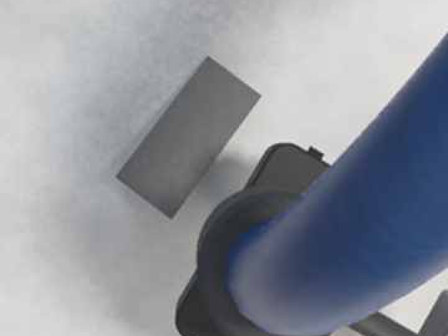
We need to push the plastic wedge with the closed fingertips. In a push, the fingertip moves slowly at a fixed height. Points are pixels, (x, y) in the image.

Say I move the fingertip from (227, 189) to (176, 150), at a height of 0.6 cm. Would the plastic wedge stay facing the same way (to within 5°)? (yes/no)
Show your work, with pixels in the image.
In the image, it goes mostly left.
The center of mass is at (177, 152).
The push's line passes through the center of mass.
Pushing left, through the center of mass, slides it with almost no turn.
Answer: yes
